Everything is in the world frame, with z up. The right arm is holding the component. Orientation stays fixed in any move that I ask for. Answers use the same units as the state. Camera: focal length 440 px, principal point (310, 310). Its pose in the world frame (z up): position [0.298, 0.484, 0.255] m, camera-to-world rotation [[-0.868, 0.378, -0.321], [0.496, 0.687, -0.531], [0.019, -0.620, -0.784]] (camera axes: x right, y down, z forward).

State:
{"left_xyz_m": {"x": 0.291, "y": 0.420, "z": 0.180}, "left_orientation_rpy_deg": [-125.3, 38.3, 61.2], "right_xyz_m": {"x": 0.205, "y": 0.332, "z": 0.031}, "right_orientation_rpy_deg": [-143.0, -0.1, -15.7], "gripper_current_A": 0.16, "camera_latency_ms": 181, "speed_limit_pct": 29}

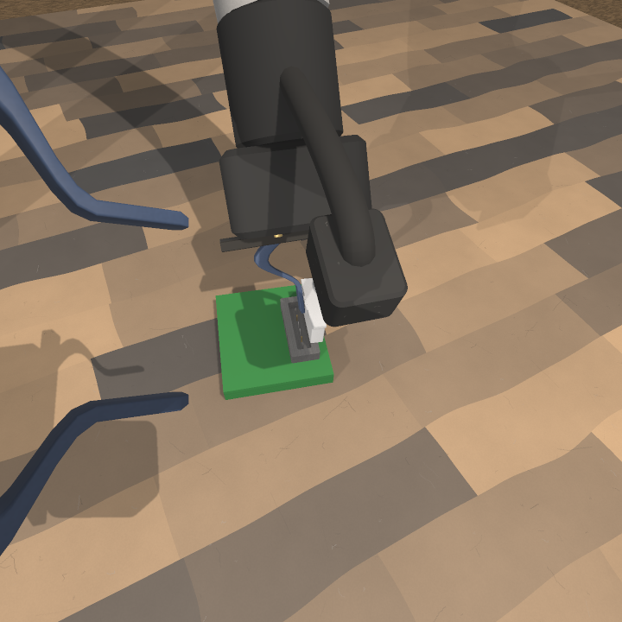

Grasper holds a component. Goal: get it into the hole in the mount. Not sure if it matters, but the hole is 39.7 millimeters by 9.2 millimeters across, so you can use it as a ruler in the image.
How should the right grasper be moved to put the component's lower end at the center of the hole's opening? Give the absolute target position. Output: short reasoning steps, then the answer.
Now at {"x": 0.205, "y": 0.332, "z": 0.031}
Move by {"x": 0.009, "y": -0.001, "z": -0.001}
x: 0.205 + 0.009 = 0.214
y: 0.332 - 0.001 = 0.331
z: 0.031 - 0.001 = 0.030
So: {"x": 0.214, "y": 0.331, "z": 0.030}

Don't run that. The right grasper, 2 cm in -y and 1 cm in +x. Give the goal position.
{"x": 0.215, "y": 0.312, "z": 0.031}
